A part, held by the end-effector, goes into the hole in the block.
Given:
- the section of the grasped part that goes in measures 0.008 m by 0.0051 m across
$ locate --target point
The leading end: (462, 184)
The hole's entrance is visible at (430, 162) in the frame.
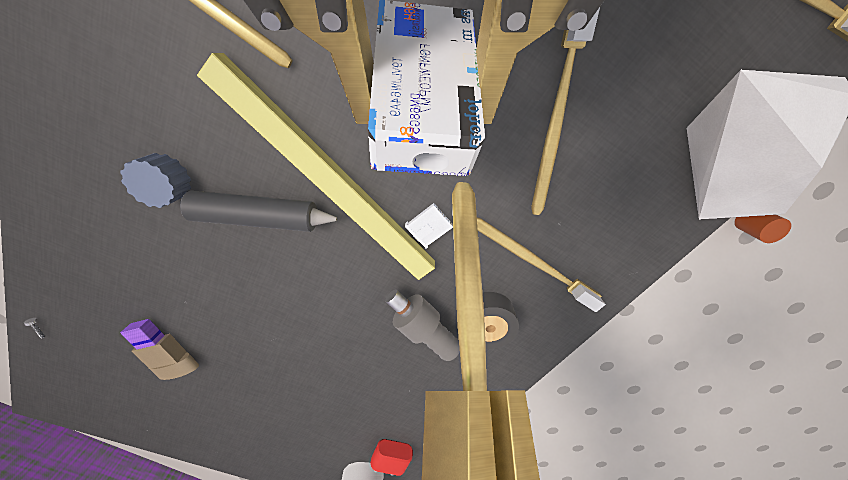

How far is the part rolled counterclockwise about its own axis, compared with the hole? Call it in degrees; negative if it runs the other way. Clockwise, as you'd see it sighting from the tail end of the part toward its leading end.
-8
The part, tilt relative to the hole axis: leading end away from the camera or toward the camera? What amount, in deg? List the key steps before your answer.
Leading end at (462, 184)
50 mm back along its center line: (471, 334)
If it were straight, that would be at (471, 334)
The difference has a component of 0.0 px away from the camera
At about 0.49 px/mm, that's 0.0 / 0.49 = 0.0 mm
Its tail end leans asin(0.0 / 50) = 0° that way
=> 0°
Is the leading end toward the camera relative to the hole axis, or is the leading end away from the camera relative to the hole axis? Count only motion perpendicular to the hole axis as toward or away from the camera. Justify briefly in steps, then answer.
Leading end at (462, 184), hole at (430, 162)
Gap along the axis ≈ 1.1 mm
Pushed straight in, it lands at (462, 182)
Its miss has a component of 21.3 px away from the camera
Scale that way ≈ 1.78 px/mm
Offset = 21.3 / 1.78 = 12.0 mm
=> away
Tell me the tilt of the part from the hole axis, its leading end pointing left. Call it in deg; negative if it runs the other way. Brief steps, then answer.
Leading end at (462, 184)
50 mm back along its center line: (471, 334)
If it were straight, that would be at (471, 334)
The difference has a component of 0.0 px left
At about 3.56 px/mm, that's 0.0 / 3.56 = 0.0 mm
Its tail end leans asin(0.0 / 50) = 0° that way
=> 0
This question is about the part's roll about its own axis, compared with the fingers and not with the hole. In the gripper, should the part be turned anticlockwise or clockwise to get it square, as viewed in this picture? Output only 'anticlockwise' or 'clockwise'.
clockwise
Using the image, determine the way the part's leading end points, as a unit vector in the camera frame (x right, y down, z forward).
[0.00, -0.92, 0.40]
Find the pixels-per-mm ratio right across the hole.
3.2
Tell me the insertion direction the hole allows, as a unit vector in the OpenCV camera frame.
[0.00, -0.92, 0.40]
